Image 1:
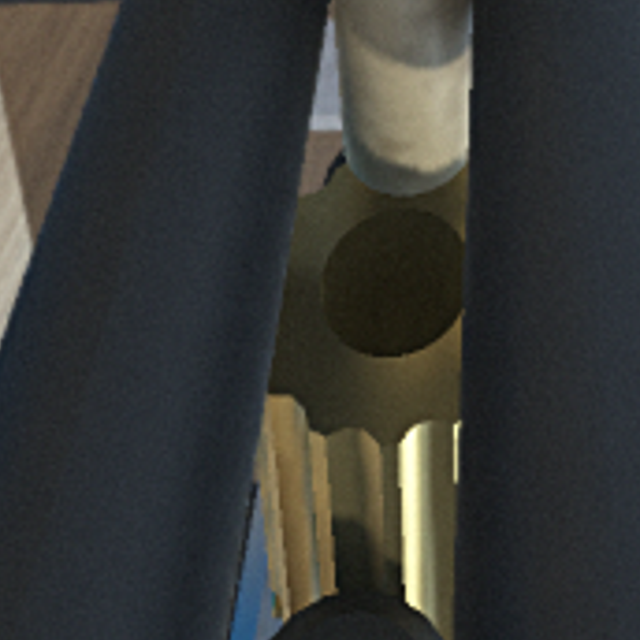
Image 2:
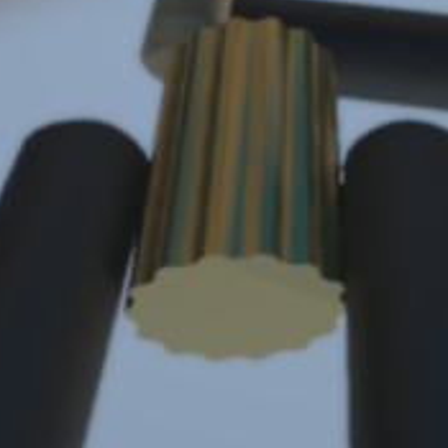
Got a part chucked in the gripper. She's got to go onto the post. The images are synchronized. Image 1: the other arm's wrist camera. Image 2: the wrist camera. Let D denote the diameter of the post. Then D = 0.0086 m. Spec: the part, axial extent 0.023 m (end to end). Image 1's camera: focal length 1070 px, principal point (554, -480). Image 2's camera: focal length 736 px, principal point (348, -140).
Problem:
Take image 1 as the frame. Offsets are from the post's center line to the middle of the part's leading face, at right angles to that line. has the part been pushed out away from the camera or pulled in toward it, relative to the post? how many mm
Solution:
pulled in toward the camera, 7.7 mm
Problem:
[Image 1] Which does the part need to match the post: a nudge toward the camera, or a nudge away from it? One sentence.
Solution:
It needs a nudge away from the camera.
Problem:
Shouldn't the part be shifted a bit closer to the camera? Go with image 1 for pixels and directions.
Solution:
No
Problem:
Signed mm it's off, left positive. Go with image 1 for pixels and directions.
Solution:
1.3 mm
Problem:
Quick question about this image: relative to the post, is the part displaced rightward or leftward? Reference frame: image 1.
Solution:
It's displaced leftward.
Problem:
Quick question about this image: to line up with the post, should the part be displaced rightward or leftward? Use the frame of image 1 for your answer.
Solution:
It should be displaced rightward.
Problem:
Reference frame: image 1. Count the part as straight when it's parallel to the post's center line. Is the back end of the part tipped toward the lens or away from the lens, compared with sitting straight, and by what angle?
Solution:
Toward the lens, 2°
